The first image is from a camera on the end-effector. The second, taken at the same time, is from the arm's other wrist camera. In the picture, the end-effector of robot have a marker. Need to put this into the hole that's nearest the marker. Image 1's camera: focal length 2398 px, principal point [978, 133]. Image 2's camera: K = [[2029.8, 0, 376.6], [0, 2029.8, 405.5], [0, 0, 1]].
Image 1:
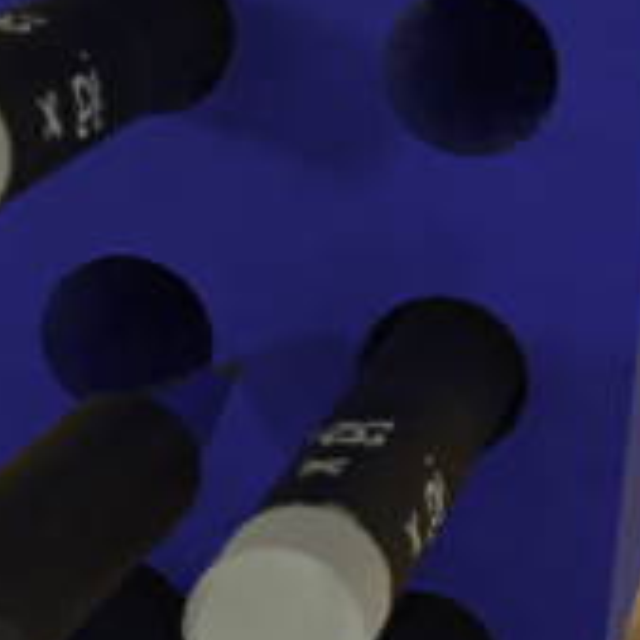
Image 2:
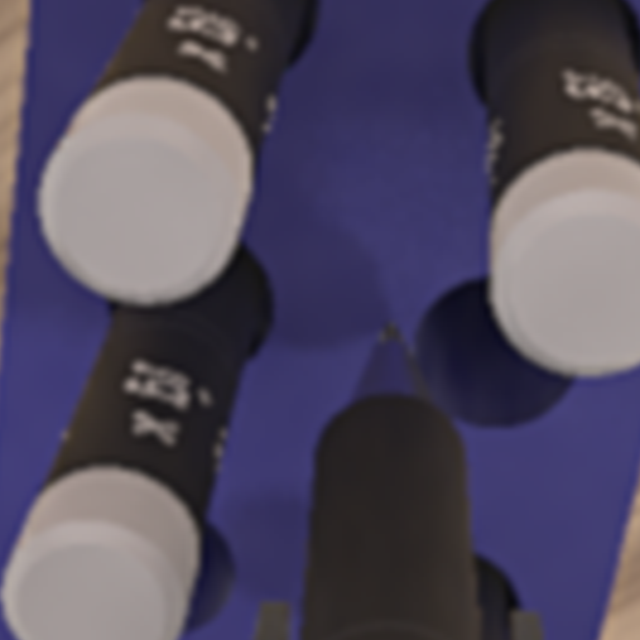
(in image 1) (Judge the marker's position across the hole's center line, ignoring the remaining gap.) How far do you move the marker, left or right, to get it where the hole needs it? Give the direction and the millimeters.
8.9 mm left
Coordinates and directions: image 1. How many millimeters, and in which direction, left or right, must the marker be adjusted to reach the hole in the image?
8.9 mm, left
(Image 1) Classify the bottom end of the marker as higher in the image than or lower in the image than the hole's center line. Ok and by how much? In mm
lower, 2.2 mm
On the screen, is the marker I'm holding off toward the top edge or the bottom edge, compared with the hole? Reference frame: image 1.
bottom
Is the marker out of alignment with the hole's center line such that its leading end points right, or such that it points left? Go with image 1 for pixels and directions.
right
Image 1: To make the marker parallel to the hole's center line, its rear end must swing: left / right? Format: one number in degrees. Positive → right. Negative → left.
+2
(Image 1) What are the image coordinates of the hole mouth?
[126, 338]
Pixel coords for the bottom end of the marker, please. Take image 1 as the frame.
[234, 366]
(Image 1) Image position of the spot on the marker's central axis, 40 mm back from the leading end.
[34, 548]
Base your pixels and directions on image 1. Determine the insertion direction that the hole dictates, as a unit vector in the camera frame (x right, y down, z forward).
[0.00, -0.22, 0.98]
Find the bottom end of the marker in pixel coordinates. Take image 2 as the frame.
[391, 328]
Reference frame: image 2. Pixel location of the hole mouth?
[496, 353]
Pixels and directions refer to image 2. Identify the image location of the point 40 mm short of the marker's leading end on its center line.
[389, 573]
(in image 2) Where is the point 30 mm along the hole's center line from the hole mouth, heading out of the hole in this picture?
[501, 521]
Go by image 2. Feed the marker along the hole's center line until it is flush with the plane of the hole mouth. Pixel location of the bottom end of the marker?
[391, 325]
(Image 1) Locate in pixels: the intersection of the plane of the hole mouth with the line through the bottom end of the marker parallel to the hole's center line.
[236, 363]
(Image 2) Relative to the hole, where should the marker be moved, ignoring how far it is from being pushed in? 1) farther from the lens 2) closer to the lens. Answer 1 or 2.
1
